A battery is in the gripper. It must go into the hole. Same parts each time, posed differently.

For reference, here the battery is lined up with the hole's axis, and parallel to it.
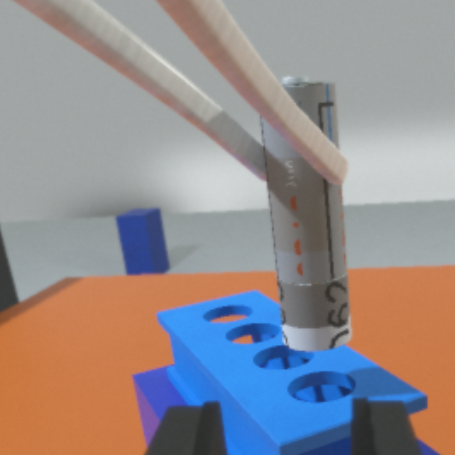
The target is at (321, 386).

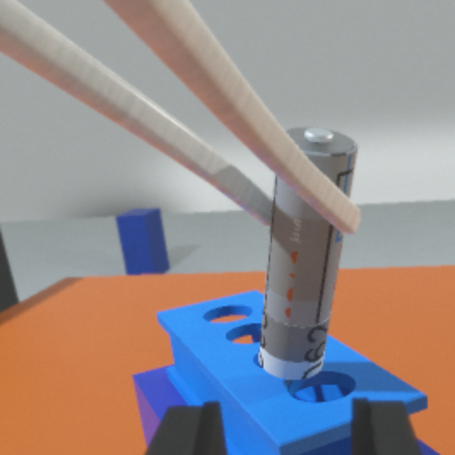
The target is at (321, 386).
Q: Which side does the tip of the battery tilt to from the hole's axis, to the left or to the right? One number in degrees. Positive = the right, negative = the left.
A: -11
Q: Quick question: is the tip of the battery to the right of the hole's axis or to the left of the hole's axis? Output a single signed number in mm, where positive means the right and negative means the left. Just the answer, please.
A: -6.1
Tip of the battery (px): (290, 360)
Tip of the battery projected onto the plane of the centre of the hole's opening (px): (292, 376)
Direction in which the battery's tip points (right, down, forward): [-0.12, 0.82, 0.56]

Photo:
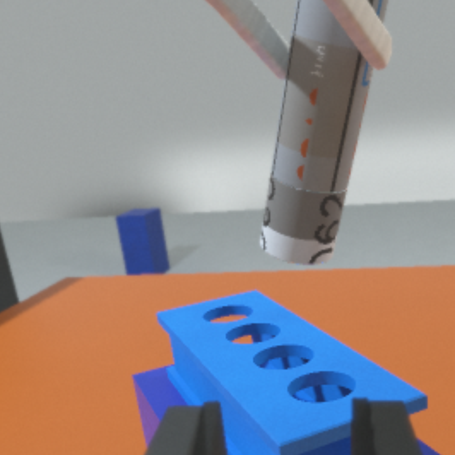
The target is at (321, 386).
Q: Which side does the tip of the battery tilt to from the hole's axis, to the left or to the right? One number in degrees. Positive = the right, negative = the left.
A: -15
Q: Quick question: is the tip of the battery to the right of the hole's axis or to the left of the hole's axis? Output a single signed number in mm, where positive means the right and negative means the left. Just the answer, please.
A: -2.6
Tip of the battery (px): (296, 249)
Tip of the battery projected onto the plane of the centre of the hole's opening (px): (309, 392)
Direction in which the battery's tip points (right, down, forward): [-0.18, 0.85, 0.50]

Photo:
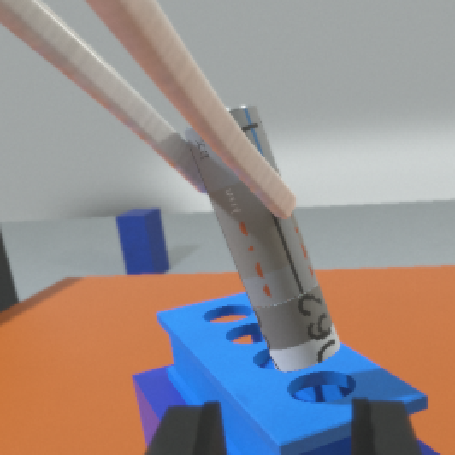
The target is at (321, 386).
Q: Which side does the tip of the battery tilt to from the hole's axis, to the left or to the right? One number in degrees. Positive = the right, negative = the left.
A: 14
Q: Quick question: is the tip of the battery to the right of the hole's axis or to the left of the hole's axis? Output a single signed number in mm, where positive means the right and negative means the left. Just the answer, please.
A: -2.2
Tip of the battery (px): (308, 357)
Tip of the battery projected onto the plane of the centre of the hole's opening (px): (311, 392)
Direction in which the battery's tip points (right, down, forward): [0.33, 0.91, 0.26]

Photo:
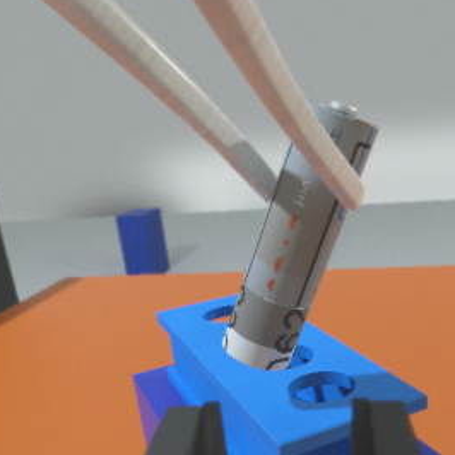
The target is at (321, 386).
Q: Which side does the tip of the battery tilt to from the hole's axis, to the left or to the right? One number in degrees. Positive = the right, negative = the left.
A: -24
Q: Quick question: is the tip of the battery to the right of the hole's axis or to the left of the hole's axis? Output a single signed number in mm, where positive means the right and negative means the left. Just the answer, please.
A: -13.1
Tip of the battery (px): (255, 353)
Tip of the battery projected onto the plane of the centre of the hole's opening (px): (261, 398)
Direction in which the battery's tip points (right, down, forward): [-0.34, 0.88, 0.33]

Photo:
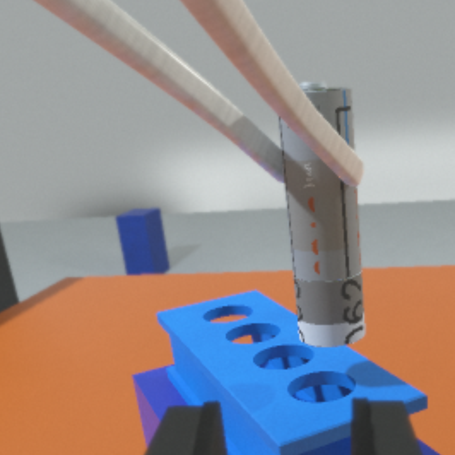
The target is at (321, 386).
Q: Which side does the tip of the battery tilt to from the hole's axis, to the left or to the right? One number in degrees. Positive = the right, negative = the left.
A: 0
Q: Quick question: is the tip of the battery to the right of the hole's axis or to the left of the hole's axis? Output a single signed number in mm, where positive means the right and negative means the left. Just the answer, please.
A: 3.2
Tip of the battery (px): (332, 335)
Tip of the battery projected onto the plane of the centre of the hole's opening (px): (335, 376)
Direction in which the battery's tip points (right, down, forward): [0.08, 0.94, 0.35]

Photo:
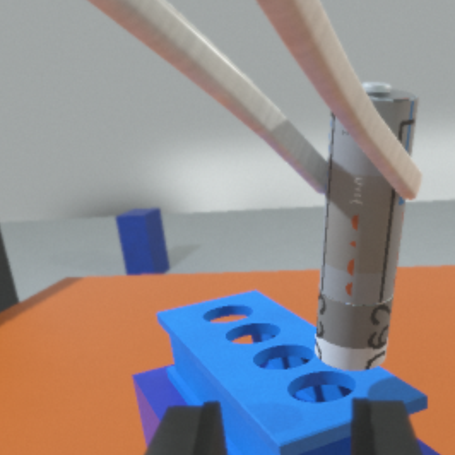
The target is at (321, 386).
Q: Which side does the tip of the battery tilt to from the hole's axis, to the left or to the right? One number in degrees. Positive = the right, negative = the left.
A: -8
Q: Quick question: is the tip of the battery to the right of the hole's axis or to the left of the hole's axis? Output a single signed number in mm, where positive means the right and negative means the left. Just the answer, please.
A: 6.5
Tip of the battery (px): (350, 353)
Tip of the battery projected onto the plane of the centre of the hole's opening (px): (353, 395)
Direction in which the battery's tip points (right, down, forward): [-0.06, 0.89, 0.45]

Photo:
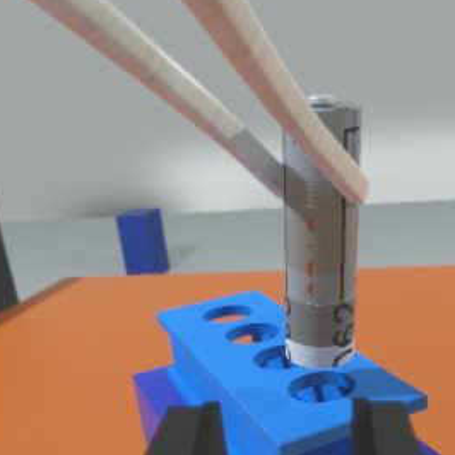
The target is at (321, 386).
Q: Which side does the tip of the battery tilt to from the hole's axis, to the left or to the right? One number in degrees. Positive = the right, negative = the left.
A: -5
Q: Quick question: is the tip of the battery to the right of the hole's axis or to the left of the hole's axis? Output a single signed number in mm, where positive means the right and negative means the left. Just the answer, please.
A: 0.2
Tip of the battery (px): (319, 353)
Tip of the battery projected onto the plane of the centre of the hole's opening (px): (322, 386)
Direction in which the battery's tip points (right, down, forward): [-0.01, 0.91, 0.42]
